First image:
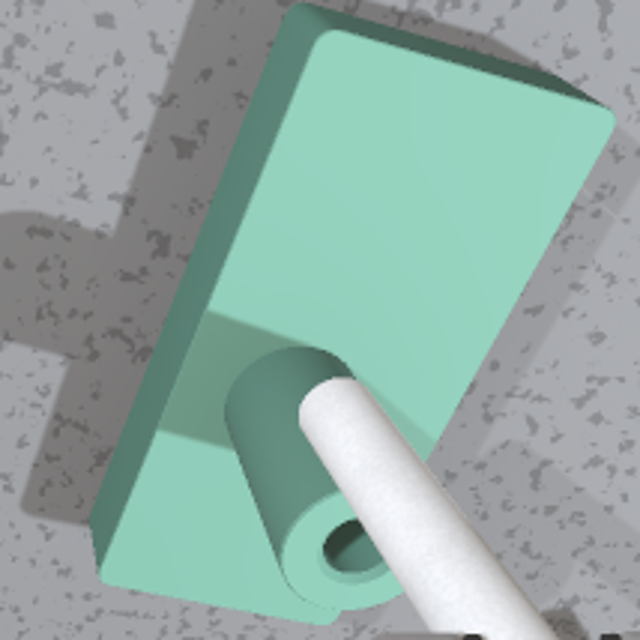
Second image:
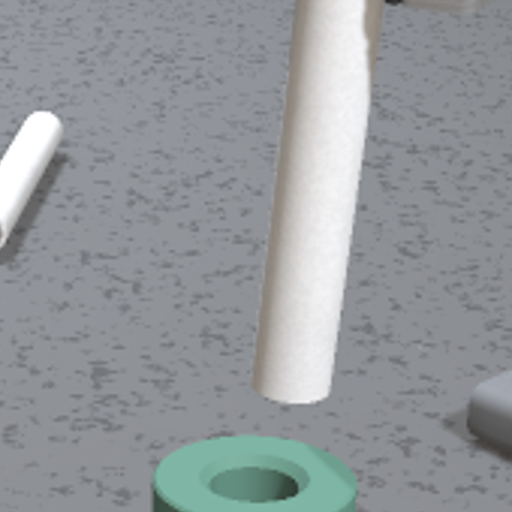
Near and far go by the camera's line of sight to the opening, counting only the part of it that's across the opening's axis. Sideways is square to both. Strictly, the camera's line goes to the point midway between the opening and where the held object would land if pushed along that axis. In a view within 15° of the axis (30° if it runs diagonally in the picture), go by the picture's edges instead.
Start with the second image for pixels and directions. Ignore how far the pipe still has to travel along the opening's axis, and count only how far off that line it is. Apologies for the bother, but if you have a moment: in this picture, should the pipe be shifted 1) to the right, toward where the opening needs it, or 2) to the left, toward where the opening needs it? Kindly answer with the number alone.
2
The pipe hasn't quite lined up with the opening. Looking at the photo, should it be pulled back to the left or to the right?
It should be pulled back to the left.
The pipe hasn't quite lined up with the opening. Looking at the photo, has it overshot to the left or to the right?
It has overshot to the right.
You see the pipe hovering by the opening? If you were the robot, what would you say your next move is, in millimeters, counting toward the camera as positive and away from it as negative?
+27.6 mm
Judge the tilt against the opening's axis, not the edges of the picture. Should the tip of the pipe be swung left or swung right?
It should be swung right.
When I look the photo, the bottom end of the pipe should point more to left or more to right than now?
right
